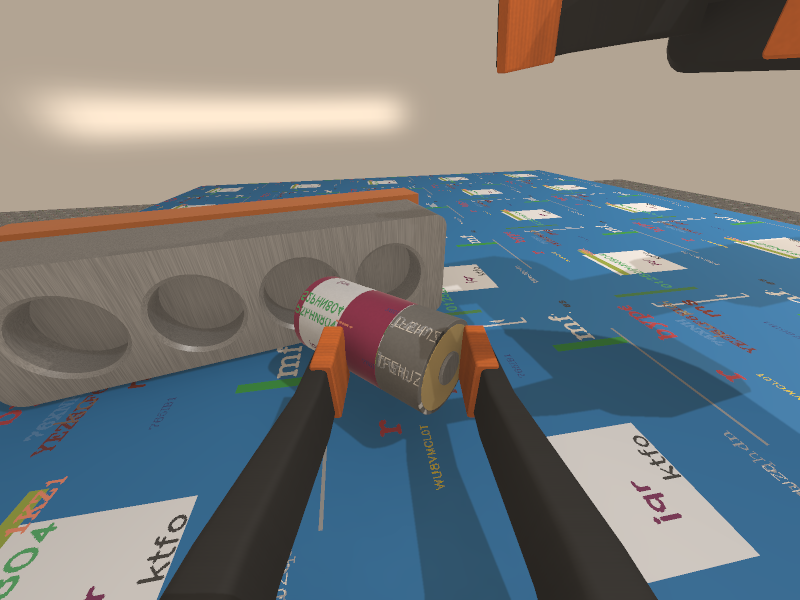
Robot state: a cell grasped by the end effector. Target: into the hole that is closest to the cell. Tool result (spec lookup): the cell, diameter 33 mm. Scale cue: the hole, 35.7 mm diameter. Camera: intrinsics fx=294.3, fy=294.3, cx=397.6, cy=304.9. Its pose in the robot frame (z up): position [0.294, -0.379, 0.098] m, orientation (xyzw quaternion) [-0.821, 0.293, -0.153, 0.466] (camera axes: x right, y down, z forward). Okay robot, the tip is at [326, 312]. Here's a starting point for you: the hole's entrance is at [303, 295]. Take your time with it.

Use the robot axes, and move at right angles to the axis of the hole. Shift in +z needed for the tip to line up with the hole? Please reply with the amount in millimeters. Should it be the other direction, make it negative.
1
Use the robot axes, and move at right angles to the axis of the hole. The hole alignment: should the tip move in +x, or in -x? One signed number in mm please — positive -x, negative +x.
7
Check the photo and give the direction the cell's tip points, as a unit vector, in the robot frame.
[-0.23, 0.97, -0.03]
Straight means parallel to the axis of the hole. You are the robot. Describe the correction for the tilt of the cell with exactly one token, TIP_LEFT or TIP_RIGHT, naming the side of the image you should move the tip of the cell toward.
TIP_RIGHT
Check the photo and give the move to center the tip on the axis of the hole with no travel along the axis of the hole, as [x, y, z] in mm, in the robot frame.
[-7.3, 2.3, 0.7]
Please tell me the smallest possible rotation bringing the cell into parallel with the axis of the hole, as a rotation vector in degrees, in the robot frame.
[2, -1, -31]
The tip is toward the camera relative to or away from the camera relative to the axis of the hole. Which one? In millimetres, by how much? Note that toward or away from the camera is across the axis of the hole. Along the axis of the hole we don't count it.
1 mm away
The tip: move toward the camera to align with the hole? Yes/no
Yes
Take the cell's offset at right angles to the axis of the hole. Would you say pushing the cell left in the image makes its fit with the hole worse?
No
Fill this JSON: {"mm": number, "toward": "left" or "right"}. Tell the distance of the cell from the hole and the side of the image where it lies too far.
{"mm": 8, "toward": "right"}
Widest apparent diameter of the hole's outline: 77 px
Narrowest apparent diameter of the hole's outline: 66 px
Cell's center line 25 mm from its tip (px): [367, 331]
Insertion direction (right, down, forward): [-0.36, -0.48, 0.80]
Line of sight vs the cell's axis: 44°
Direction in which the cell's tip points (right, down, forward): [-0.78, -0.28, 0.55]
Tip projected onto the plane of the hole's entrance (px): [320, 293]
